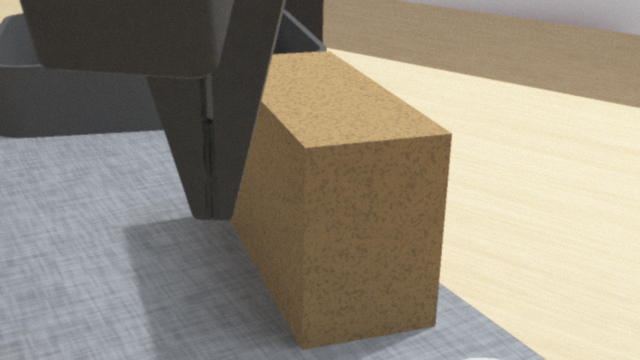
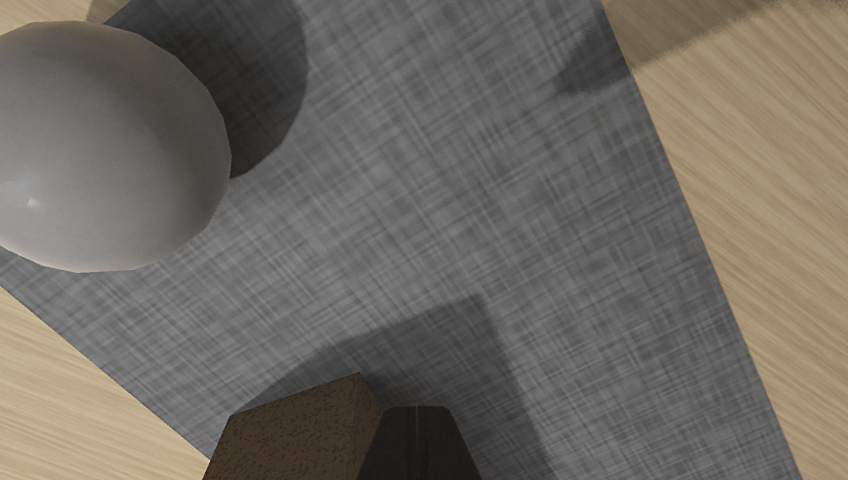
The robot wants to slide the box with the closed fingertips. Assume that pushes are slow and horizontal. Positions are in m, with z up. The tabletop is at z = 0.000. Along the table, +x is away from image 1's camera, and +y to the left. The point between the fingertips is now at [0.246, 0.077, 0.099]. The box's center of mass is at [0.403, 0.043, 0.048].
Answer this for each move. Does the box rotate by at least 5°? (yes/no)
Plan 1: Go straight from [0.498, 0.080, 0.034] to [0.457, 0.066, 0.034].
no
